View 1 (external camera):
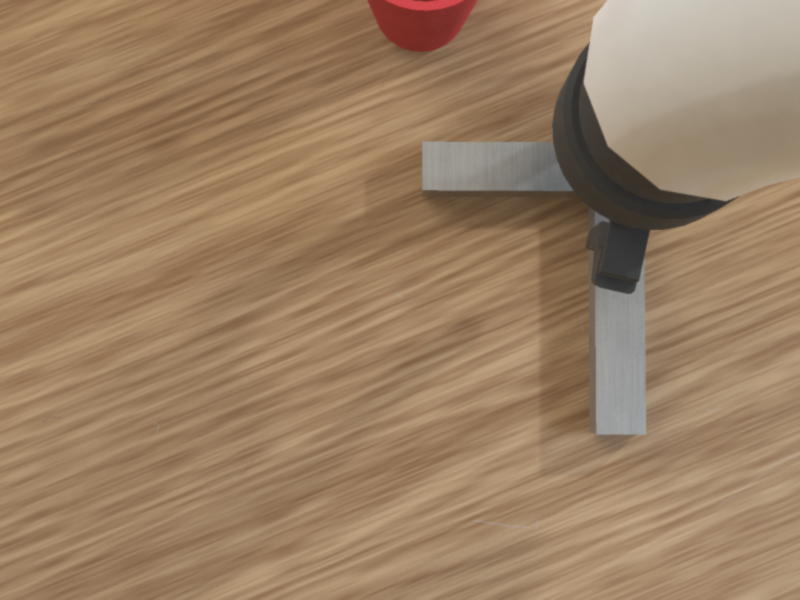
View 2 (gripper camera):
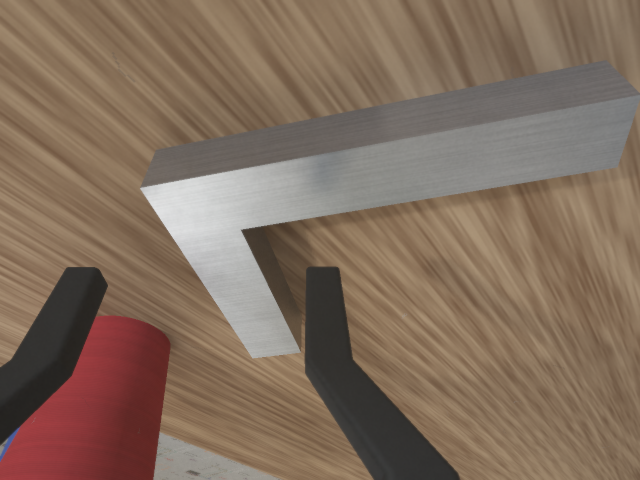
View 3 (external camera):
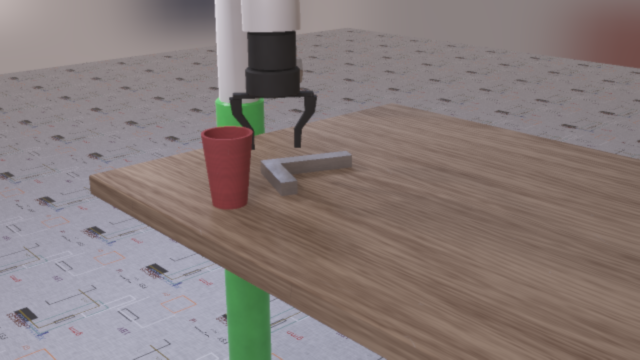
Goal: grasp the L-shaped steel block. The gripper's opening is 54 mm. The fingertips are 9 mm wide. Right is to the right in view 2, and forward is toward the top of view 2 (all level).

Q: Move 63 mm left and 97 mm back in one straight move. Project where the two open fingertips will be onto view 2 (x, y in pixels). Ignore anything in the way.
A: (35, 422) and (163, 421)

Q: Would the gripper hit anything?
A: Yes.
